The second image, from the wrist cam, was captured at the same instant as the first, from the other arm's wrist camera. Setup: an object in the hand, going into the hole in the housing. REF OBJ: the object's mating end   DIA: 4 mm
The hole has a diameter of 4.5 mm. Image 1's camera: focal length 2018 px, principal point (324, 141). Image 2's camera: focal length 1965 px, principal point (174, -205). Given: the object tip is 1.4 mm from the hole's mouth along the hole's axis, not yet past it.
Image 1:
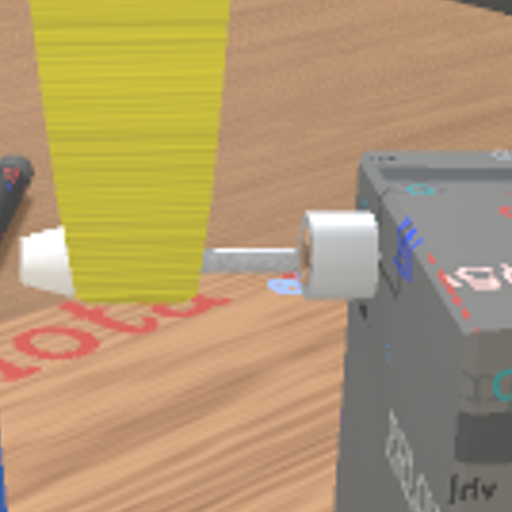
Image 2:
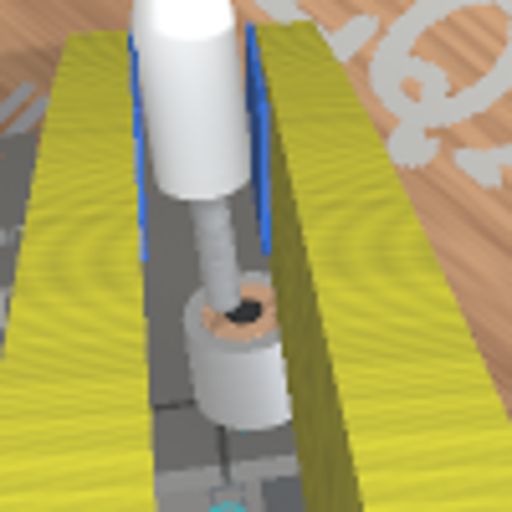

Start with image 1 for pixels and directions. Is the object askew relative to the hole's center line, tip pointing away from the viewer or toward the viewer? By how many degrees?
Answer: 0 deg
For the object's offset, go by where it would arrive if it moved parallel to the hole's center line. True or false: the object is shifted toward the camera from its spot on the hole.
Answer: True
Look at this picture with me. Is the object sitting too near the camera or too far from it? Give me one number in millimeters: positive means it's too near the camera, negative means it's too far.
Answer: +2.0 mm
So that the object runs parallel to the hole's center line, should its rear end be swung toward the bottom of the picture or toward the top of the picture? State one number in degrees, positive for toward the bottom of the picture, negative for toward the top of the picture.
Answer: 0
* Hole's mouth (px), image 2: (244, 311)
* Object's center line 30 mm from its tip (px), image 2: (190, 75)
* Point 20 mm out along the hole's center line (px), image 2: (222, 162)
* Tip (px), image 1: (299, 260)
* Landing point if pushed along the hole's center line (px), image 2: (226, 314)
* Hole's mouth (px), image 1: (305, 256)
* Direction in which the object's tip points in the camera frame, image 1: [0.98, 0.01, 0.19]
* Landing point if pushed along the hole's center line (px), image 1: (307, 260)
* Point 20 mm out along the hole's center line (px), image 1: (182, 256)
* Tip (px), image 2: (224, 304)
